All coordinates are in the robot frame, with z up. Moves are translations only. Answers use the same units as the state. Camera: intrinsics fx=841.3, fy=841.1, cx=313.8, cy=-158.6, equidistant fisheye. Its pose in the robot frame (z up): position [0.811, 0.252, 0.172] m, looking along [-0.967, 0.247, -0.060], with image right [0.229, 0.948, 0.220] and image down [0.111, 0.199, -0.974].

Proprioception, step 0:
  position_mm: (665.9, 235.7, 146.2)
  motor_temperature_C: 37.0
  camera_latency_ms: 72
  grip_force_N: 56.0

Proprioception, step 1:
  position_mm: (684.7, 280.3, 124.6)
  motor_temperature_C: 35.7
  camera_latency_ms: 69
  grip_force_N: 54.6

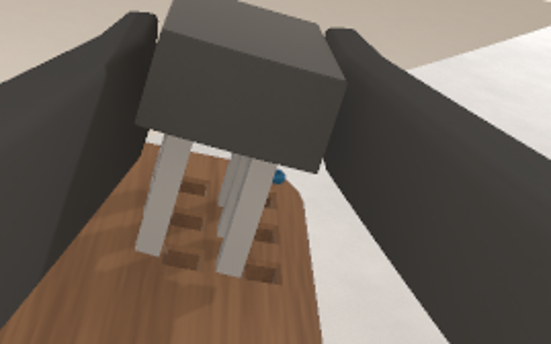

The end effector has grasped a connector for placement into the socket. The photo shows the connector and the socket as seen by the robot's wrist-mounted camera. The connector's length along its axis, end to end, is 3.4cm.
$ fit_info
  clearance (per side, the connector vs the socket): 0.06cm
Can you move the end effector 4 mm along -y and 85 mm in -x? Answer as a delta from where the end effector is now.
(-85.0, -4.0, 0.0)

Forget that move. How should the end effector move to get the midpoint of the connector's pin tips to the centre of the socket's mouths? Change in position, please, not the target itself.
(-4.1, 6.3, -2.0)
